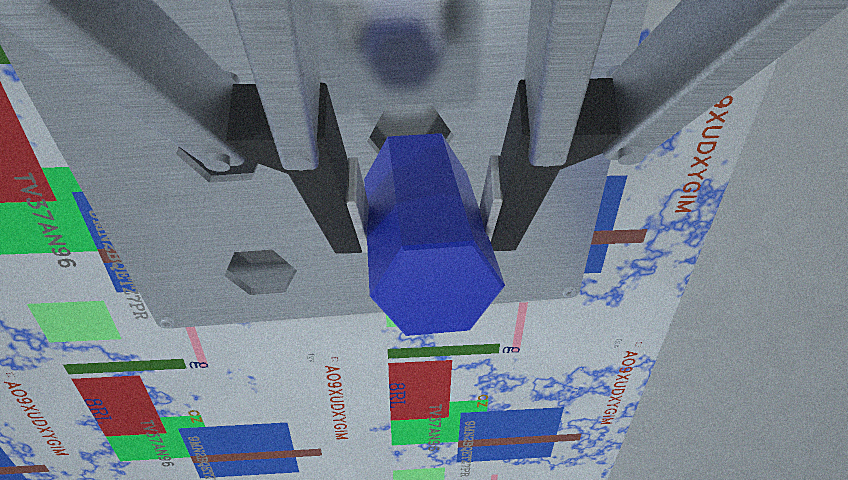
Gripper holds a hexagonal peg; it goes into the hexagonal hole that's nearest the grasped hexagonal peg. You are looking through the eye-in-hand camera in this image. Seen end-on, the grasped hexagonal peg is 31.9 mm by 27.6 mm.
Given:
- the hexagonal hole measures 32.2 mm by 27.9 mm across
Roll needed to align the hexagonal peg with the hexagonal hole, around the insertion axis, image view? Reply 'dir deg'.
ccw 2
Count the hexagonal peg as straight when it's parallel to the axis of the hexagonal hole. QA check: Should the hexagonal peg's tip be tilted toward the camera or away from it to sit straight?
The tip should be tilted 8° toward the camera.
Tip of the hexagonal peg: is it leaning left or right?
Left.
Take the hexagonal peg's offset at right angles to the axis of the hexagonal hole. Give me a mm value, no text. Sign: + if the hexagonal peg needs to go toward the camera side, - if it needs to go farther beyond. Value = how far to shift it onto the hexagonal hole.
-11
